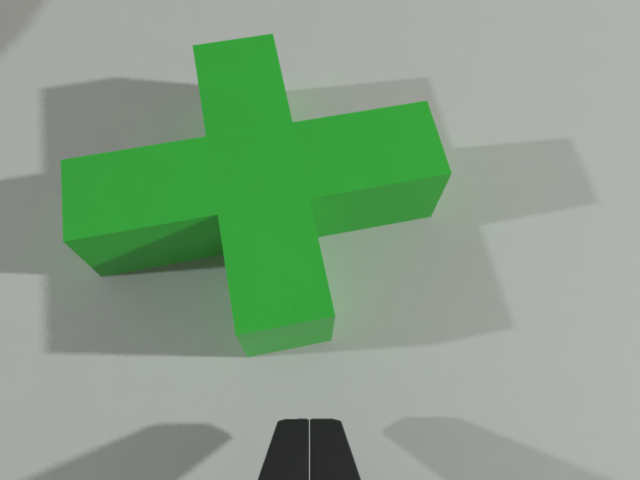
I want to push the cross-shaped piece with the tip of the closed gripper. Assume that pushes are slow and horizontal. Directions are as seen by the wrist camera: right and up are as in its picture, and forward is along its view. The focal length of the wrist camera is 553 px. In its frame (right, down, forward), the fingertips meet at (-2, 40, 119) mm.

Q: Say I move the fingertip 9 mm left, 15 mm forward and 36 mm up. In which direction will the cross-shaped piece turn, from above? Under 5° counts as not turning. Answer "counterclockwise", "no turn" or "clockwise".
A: no turn

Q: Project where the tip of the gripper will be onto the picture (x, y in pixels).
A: (275, 255)

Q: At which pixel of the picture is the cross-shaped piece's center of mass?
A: (260, 190)
